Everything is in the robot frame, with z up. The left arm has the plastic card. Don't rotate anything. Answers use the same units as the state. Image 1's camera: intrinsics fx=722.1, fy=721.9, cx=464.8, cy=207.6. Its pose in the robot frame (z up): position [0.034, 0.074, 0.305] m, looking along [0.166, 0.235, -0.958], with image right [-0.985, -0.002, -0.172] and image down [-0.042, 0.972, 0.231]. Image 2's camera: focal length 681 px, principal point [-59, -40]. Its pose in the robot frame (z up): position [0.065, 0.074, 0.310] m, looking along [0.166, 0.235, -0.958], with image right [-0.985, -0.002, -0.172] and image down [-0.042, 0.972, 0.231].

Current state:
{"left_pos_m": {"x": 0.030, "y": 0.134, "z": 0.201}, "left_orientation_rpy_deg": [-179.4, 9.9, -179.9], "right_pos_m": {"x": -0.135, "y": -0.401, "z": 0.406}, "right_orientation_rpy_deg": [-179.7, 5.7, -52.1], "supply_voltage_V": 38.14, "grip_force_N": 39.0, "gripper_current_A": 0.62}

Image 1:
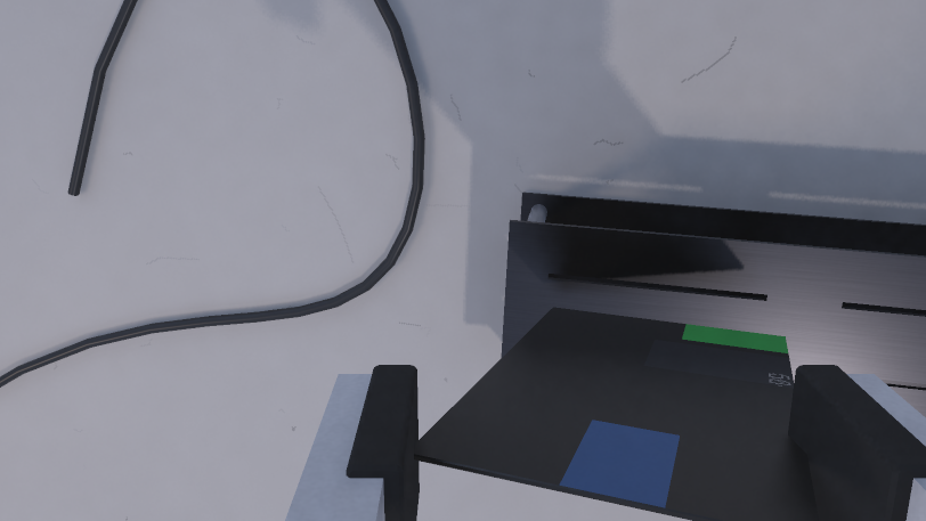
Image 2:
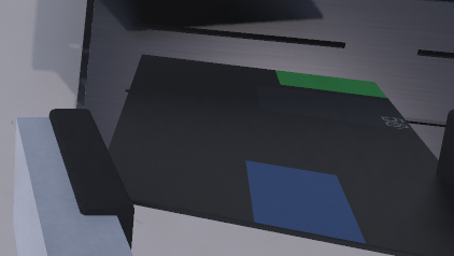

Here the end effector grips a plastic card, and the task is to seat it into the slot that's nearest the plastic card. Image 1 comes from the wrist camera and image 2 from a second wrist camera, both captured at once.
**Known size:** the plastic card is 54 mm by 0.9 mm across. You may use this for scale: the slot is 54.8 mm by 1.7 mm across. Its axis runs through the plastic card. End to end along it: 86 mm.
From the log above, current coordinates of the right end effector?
{"x": -0.135, "y": -0.401, "z": 0.406}
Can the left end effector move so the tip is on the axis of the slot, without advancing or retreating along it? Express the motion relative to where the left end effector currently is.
{"x": 0.001, "y": -0.004, "z": 0.000}
